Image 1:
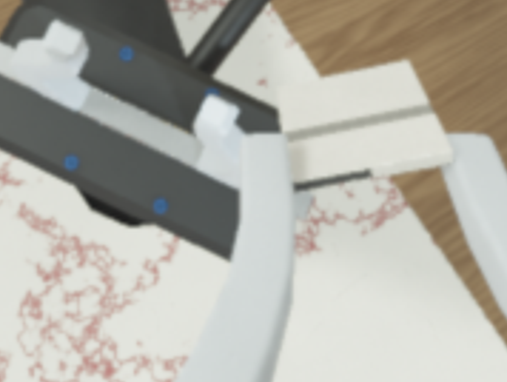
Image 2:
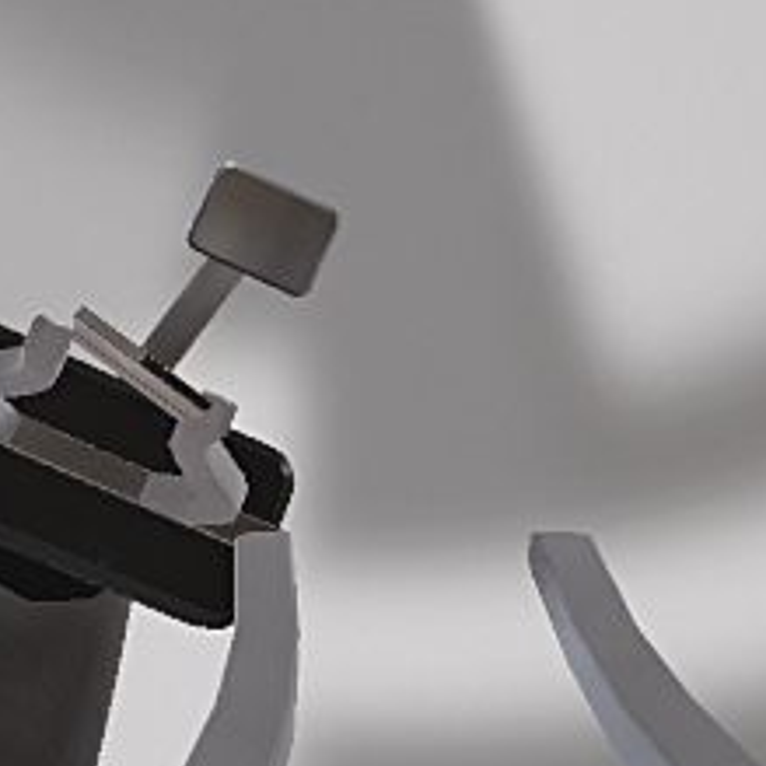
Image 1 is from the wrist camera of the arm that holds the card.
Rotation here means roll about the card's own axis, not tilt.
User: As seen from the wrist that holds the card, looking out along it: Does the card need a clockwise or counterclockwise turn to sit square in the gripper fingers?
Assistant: clockwise
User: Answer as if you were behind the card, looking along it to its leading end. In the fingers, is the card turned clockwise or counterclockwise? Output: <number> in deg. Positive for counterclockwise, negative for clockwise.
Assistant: 13
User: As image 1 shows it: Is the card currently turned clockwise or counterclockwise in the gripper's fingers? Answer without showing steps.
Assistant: counterclockwise
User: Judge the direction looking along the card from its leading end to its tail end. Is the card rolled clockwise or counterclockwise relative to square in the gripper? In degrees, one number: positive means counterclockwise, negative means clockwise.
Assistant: -13
